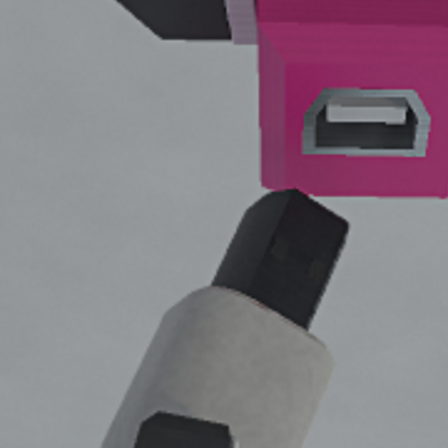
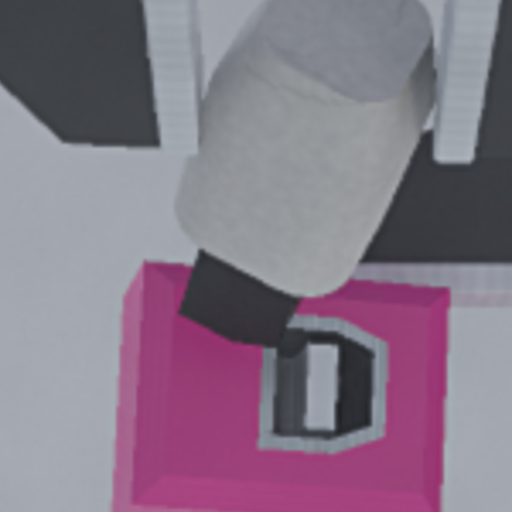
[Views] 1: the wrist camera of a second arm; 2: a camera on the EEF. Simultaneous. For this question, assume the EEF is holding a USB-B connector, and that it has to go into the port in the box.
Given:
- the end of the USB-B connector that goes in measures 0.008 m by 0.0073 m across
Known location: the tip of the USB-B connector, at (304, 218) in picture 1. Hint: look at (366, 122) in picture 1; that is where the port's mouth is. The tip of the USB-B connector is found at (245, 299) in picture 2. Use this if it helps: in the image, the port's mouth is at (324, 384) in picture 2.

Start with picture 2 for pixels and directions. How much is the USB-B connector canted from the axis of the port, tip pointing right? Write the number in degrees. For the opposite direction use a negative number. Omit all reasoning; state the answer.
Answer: -2
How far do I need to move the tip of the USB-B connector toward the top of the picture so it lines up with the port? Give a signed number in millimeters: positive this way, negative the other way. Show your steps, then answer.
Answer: Tip at (245, 299), port at (324, 384)
Gap along the axis ≈ 4.9 mm
Pushed straight in, it lands at (234, 312)
Its miss has a component of 69.2 px toward the top of the picture
Scale that way ≈ 13.16 px/mm
Offset = 69.2 / 13.16 = 5.3 mm
Final answer: -5.3
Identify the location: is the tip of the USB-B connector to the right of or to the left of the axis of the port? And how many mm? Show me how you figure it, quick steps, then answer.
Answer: Tip at (245, 299), port at (324, 384)
Gap along the axis ≈ 4.9 mm
Pushed straight in, it lands at (234, 312)
Its miss has a component of 89.9 px left
Scale that way ≈ 13.1 px/mm
Offset = 89.9 / 13.1 = 6.9 mm
Final answer: 6.9 mm left
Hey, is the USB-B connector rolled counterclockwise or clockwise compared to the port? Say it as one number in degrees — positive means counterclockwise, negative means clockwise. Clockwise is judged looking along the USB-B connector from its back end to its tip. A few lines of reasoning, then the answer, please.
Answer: Across its tip, its midline runs from (201, 275) to (290, 322)
Matched to the port, that would run from (196, 294) to (294, 303)
So it's rolled about 27° clockwise
Final answer: -27
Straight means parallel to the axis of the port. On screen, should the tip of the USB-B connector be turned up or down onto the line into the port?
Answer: up
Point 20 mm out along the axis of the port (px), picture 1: (368, 344)
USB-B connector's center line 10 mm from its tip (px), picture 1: (260, 316)
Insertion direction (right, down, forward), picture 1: [-0.01, -0.90, 0.43]
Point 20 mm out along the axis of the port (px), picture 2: (386, 335)
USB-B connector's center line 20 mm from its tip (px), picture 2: (307, 135)
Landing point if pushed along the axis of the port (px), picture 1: (304, 168)
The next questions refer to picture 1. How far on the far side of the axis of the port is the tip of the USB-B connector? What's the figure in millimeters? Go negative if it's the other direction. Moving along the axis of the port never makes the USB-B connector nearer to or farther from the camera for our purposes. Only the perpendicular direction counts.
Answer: 6.9
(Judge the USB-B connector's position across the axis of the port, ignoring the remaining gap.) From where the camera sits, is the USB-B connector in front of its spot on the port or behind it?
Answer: behind
